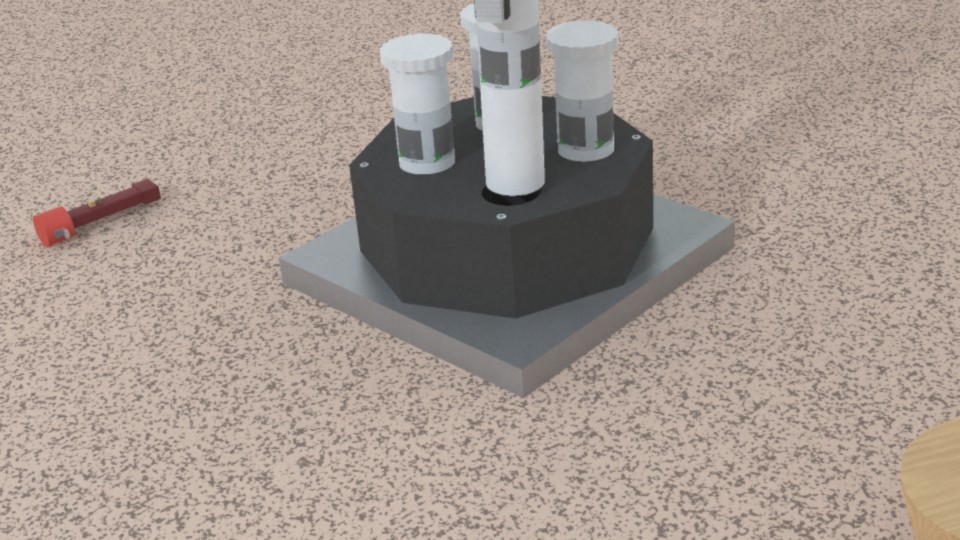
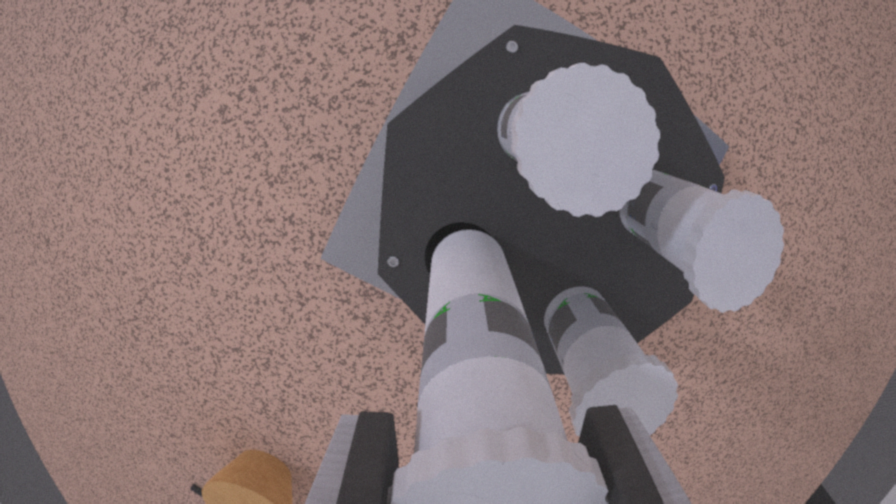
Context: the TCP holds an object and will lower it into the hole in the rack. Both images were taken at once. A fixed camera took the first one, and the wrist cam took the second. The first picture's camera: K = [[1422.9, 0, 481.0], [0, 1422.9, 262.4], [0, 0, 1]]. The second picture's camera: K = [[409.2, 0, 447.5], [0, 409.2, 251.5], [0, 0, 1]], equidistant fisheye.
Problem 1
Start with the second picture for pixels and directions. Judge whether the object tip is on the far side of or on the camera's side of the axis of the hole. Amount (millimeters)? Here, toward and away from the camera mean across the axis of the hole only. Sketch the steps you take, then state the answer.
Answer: The second picture: tip at (468, 264), hole at (461, 257)
The first picture: tip at (515, 183), hole at (511, 191)
Let g be the gap along the axis, d the offset away from the second picture's camera, and s the offset to the right in the second picture
s ≈ 2.4 mm
In the second picture it looks 2.7 mm out along the axis: 0.34 g + 0.94 d - 0.02 s = 2.7
In the first picture it looks 3.6 mm out along the axis: 0.89 g - 0.07 d + 0.46 s = 3.6
Solving: g = 3.0 mm, d = 1.9 mm
Final answer: far side, 1.9 mm
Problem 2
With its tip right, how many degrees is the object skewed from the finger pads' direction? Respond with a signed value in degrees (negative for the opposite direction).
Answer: 0
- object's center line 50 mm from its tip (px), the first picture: (510, 85)
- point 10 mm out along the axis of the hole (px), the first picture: (510, 172)
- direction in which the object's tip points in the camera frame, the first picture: [0.05, 0.86, 0.50]
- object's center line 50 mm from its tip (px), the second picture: (476, 334)
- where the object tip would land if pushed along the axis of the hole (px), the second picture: (468, 261)
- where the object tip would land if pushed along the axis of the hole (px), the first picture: (515, 189)
